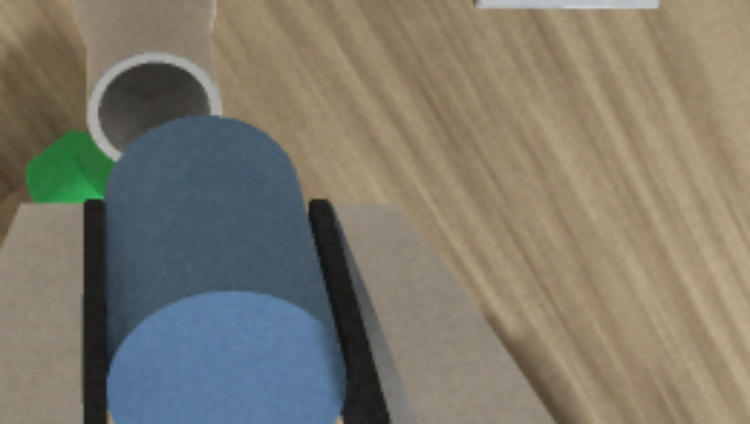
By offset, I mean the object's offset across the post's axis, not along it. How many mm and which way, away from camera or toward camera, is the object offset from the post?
0.9 mm away from the camera.
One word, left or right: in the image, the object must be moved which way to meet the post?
left
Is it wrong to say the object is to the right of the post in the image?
No
